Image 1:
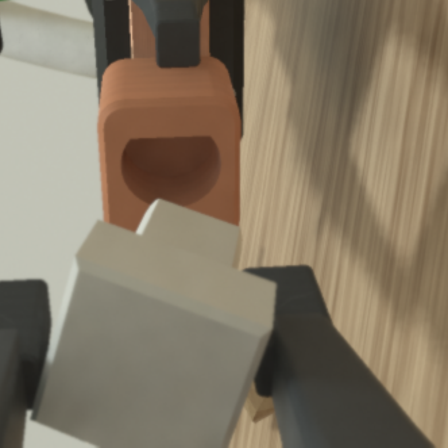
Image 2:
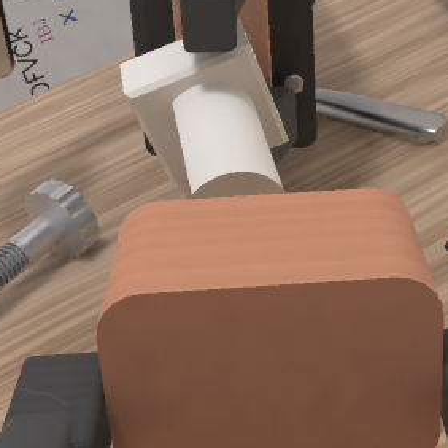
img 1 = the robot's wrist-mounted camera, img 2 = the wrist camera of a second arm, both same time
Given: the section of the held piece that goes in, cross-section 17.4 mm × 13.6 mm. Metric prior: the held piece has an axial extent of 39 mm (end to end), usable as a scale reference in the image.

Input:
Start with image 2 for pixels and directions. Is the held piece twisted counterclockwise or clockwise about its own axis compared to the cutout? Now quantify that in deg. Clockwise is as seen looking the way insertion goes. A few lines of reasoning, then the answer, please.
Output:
Across its tip, its midline runs from (196, 229) to (274, 198)
Matched to the cutout, that would run from (194, 220) to (276, 207)
So it's rolled about 17° clockwise
Final answer: clockwise, 17°
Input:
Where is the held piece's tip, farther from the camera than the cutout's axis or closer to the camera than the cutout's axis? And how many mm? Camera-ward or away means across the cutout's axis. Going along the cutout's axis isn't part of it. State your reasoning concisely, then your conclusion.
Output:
Image 2: tip at (235, 213), cutout at (228, 282)
Image 1: tip at (190, 238), cutout at (170, 165)
Let g be the gap along the axis, d the offset away from image 2's camera, and s the offset to the right in image 2
s ≈ 1.0 mm
In image 2 it looks 11.0 mm out along the axis: 0.56 g - 0.83 d + 0.01 s = 11.0
In image 1 it looks 2.4 mm across the axis (right is positive): 1.0 d + 0.03 s = 2.4
Solving: g = 23.1 mm, d = 2.4 mm
Final answer: farther, 2.4 mm
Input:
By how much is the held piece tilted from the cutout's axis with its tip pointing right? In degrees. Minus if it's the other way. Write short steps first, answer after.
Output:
Tip at (235, 213)
30 mm back along its center line: (207, 110)
If it were straight, that would be at (235, 136)
The difference has a component of 27.7 px left
At about 5.21 px/mm, that's 27.7 / 5.21 = 5.3 mm
Its rear end leans asin(5.3 / 30) = 10° that way, so its tip points right
Final answer: 10
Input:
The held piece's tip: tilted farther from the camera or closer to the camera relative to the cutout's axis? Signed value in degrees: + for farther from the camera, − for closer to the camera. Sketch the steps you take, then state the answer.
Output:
Tip at (235, 213)
30 mm back along its center line: (207, 110)
If it were straight, that would be at (235, 136)
The difference has a component of 27.6 px closer to the camera
At about 4.76 px/mm, that's 27.6 / 4.76 = 5.8 mm
Its rear end leans asin(5.8 / 30) = 11° that way, so its tip points farther from the camera
Final answer: 11
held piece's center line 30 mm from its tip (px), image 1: (156, 339)
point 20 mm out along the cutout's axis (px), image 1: (175, 223)
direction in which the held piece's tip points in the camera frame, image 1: [0.21, -0.22, 0.95]
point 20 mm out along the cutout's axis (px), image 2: (229, 210)
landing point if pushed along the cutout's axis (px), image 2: (235, 297)
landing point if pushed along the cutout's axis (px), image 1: (183, 168)
